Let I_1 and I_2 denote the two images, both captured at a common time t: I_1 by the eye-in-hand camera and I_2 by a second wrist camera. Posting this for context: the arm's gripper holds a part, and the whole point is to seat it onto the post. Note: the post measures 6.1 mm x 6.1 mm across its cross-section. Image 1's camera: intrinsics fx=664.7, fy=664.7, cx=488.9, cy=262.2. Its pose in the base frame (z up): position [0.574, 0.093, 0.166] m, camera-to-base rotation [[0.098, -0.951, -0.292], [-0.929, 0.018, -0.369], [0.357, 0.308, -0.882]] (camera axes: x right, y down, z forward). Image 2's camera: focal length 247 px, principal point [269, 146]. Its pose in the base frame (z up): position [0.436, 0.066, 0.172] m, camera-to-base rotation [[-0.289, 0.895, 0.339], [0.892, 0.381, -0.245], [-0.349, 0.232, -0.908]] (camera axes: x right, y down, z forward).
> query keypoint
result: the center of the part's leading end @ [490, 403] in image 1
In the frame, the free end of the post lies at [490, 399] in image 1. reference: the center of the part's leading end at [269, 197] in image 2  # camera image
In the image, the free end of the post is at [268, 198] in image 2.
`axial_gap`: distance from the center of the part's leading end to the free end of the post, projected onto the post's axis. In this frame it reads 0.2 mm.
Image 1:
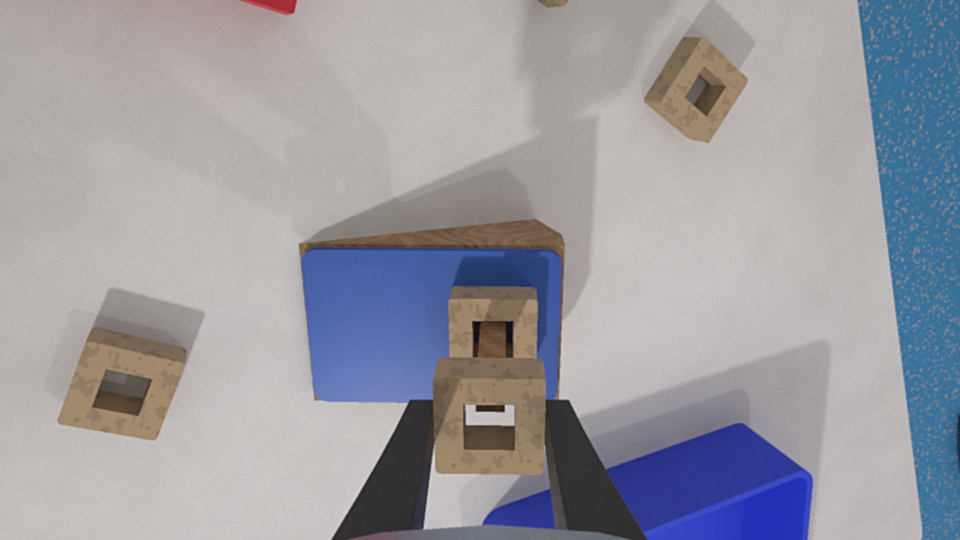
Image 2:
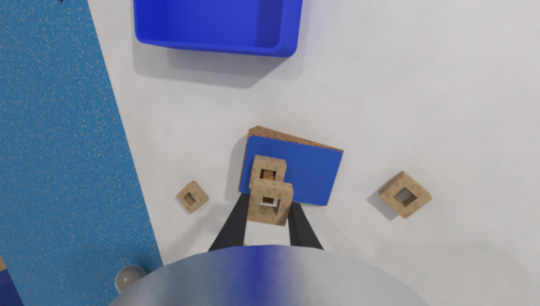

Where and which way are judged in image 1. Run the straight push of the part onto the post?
Yes. It's lined up and straight, so guide it straight on.

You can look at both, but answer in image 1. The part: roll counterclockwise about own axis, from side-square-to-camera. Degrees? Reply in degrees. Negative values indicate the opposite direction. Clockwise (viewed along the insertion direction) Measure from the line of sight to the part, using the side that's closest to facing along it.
2
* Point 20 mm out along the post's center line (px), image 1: [487, 458]
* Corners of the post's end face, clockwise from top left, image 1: [475, 385], [505, 386], [504, 412], [475, 411]
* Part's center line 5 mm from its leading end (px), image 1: [489, 417]
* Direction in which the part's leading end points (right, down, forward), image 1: [0.02, -0.33, 0.94]
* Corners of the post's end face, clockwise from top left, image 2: [264, 193], [275, 195], [272, 204], [262, 202]
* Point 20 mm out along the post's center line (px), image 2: [269, 220]
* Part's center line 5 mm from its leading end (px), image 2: [269, 202]
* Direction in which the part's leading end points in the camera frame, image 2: [-0.02, -0.32, 0.95]
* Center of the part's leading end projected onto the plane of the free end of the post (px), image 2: [269, 197]
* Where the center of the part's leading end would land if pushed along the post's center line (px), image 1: [490, 403]

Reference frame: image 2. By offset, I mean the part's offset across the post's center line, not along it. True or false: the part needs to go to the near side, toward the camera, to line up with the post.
False

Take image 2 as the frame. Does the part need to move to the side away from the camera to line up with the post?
Yes

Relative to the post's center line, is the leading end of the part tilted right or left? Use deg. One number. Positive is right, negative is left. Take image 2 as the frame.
0
